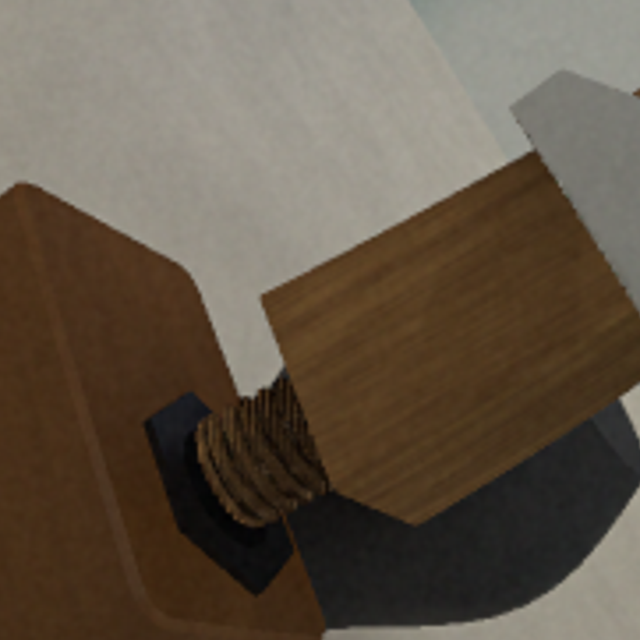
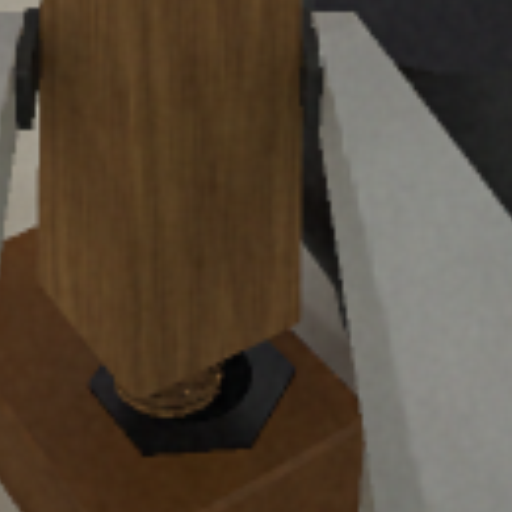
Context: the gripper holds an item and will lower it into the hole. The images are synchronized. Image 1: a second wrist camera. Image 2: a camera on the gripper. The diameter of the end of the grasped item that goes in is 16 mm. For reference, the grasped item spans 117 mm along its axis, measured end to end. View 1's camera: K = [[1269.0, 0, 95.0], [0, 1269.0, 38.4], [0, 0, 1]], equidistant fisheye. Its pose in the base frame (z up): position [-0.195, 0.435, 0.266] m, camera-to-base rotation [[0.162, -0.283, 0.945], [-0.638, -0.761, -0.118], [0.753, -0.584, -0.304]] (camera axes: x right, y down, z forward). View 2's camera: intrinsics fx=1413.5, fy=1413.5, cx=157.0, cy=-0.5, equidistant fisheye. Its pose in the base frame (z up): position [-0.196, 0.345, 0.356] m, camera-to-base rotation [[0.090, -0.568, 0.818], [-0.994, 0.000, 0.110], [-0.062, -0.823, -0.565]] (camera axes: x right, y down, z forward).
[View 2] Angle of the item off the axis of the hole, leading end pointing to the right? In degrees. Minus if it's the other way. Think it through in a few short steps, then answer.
Leading end at (167, 377)
50 mm back along its center line: (168, 100)
If it were straight, that would be at (143, 105)
The difference has a component of 25.4 px to the right
At about 8.38 px/mm, that's 25.4 / 8.38 = 3.0 mm
Its tail end leans asin(3.0 / 50) = 3° that way, so its leading end points to the left
Final answer: -3
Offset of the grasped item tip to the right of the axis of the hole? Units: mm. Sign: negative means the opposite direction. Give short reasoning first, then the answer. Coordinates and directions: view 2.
Leading end at (167, 377), hole at (191, 376)
Gap along the axis ≈ 3.1 mm
Pushed straight in, it lands at (168, 391)
Its miss has a component of 24.2 px to the left
Scale that way ≈ 6.92 px/mm
Offset = 24.2 / 6.92 = 3.5 mm
Final answer: -3.5
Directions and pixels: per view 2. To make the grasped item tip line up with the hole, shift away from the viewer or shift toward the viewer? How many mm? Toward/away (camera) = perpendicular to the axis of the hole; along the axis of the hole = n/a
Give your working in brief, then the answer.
View 2: leading end at (167, 377), hole at (191, 376)
View 1: leading end at (229, 474), hole at (226, 487)
Let g be the gap along the axis, d the offset away from view 2's camera, and s the offset to the right in view 2
s ≈ -3.5 mm
In view 2 it looks 0.0 mm out along the axis: 0.65 g + 0.76 d + 0.01 s = 0.0
In view 1 it looks 1.1 mm out along the axis: 0.91 g + 0.33 d + 0.24 s = 1.1
Solving: g = 3.1 mm, d = -2.6 mm
Final answer: 2.6 mm away
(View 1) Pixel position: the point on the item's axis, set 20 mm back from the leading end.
(366, 400)
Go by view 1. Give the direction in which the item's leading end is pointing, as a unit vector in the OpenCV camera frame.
[-0.79, 0.55, 0.27]
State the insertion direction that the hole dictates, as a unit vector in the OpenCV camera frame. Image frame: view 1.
[-0.75, 0.58, 0.30]
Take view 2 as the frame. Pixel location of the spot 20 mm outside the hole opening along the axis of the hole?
(185, 281)
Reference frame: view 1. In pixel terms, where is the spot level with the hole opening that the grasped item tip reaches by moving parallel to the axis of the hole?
(209, 486)
